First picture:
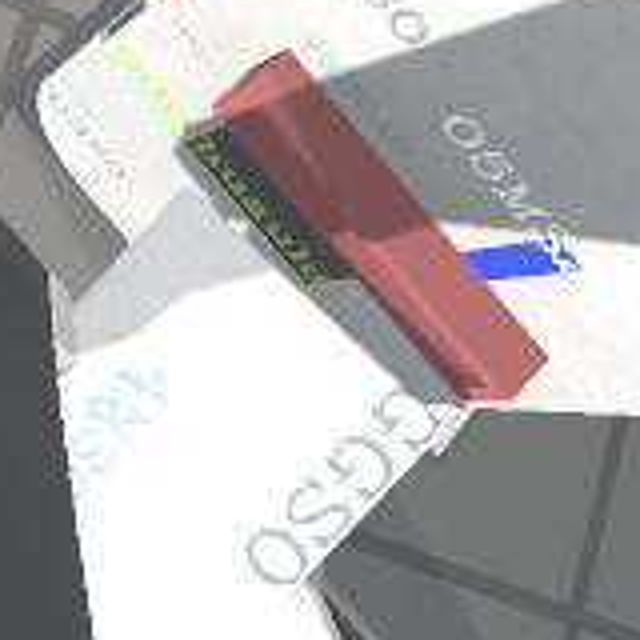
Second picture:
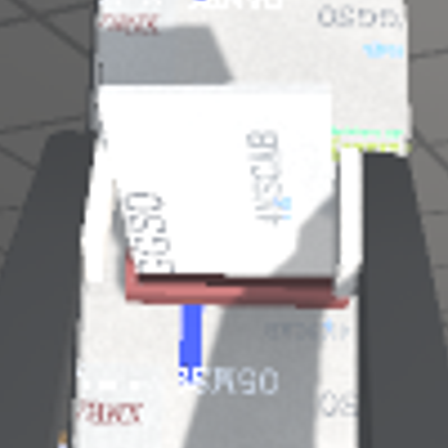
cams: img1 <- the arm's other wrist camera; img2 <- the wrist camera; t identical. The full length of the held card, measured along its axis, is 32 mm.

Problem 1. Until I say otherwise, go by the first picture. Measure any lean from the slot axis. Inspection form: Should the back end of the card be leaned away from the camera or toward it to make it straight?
The back end should be leaned 19° toward the camera.
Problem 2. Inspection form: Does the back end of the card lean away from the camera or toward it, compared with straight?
The back end leans 19° away from the camera.
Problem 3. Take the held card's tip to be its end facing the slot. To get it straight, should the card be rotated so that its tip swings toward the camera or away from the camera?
Away from the camera
